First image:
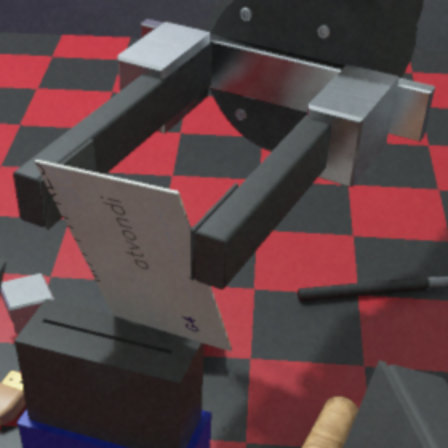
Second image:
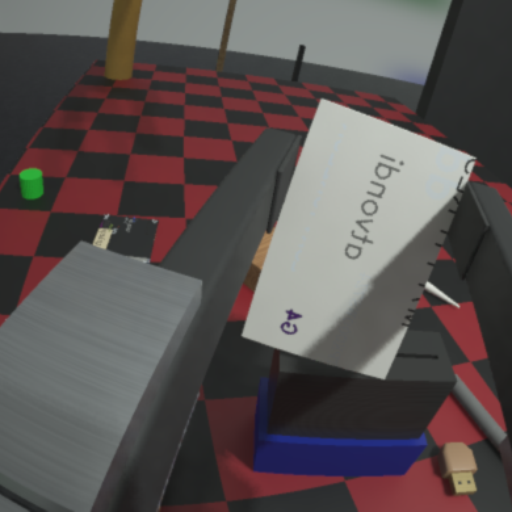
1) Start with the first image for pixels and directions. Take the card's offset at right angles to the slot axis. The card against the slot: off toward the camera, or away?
toward the camera

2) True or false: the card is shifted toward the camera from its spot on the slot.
True

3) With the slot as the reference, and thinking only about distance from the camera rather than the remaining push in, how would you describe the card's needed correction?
Further from the camera

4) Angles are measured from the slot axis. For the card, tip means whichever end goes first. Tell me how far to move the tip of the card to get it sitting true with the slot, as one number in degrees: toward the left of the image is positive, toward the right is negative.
15°

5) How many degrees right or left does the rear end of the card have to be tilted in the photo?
15° right.

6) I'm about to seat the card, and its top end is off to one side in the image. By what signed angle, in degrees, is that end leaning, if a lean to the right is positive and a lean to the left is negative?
-15°

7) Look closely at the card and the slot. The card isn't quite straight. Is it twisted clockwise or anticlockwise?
clockwise

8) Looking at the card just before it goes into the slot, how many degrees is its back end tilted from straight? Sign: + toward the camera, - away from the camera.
+13°

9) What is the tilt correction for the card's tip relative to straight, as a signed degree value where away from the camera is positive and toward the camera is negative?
-13°

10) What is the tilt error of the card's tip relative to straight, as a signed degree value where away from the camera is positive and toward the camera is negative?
+13°

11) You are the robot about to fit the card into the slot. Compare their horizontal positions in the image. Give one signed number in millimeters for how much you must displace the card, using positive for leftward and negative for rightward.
+25.7 mm

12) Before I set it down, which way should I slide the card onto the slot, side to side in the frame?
Left
